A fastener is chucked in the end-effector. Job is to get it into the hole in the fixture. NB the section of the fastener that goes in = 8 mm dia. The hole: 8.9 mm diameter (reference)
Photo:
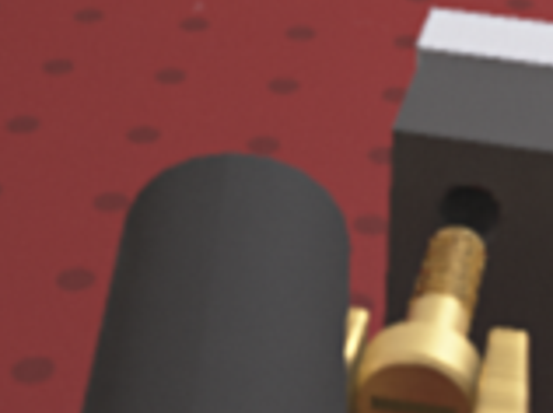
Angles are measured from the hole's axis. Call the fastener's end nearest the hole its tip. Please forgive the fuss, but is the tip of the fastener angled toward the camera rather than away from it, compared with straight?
No
